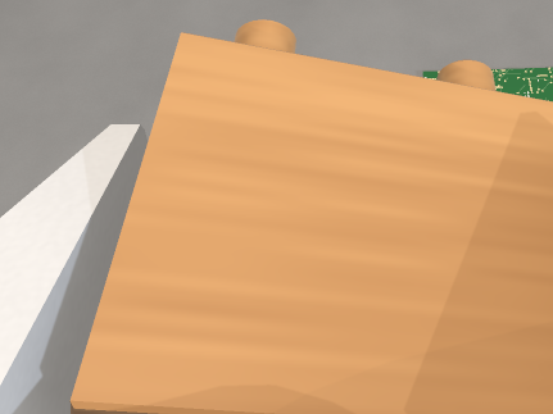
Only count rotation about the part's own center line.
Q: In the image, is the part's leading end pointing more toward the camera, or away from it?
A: away
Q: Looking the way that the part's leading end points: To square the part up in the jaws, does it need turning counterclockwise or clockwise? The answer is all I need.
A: counterclockwise
